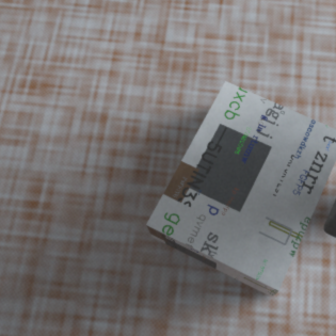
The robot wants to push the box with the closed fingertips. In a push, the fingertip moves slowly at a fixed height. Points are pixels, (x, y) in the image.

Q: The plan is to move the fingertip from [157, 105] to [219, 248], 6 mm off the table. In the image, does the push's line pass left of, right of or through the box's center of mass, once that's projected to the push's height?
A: Left of it

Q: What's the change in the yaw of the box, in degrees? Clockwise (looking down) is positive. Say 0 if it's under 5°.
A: -30
